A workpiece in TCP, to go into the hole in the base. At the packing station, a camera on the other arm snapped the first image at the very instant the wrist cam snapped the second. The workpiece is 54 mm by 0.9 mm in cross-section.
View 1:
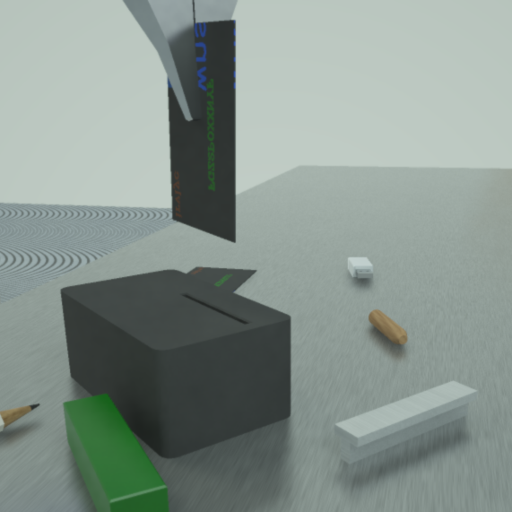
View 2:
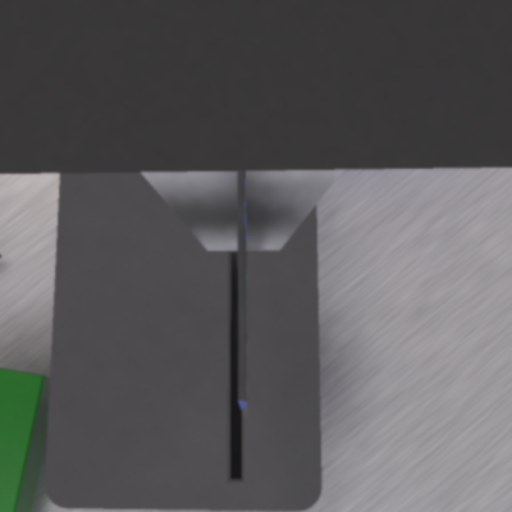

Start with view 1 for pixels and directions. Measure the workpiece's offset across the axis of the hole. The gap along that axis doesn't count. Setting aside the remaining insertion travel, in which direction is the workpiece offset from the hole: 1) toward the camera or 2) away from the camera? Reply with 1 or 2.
2
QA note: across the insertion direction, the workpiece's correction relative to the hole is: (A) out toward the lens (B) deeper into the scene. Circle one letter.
A
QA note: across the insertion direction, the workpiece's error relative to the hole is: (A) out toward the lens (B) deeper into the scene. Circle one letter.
B
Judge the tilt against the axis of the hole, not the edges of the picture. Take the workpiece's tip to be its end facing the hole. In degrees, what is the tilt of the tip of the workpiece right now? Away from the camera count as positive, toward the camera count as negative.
+2°
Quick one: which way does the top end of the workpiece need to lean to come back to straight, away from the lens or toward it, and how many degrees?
Away from the lens, 2°
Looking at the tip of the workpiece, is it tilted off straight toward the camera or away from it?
Away
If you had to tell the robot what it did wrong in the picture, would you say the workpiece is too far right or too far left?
I'd say it's too far left.
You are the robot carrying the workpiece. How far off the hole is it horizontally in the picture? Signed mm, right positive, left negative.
-3.7 mm
